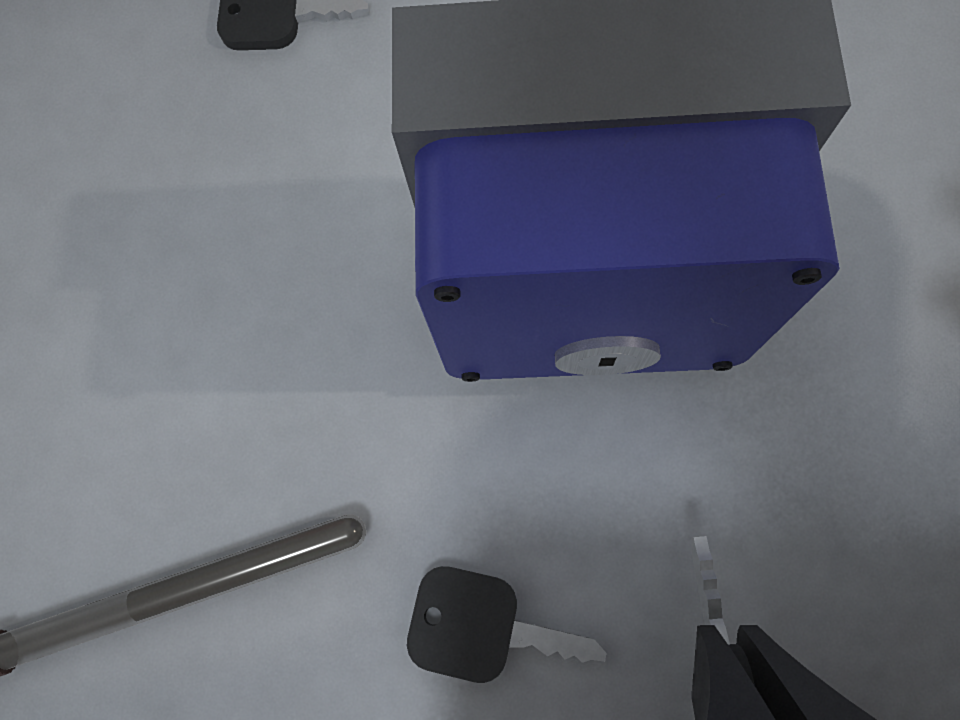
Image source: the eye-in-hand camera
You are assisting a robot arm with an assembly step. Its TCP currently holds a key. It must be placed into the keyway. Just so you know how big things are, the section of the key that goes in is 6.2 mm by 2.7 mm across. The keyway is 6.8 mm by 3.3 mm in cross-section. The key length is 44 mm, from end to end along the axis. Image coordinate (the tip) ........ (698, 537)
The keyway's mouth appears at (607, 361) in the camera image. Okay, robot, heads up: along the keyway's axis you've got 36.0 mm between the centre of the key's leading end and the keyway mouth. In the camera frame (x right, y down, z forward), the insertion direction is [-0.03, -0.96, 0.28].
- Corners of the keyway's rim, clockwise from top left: (601, 357), (616, 356), (613, 365), (598, 366)
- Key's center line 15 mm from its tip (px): (713, 611)
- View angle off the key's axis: 85 deg
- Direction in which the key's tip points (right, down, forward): [-0.10, -0.94, 0.33]
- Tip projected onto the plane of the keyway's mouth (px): (681, 372)
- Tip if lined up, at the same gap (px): (621, 537)
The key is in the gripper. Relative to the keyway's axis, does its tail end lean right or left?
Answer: Right
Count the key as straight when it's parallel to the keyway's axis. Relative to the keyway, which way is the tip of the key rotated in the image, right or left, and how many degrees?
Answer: Left, 5 degrees
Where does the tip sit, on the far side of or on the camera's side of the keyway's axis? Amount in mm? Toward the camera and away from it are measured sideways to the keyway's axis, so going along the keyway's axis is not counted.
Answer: Far side, 15 mm
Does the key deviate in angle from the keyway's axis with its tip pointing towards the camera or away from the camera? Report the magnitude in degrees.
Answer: Away, 3 deg
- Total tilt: 5 deg
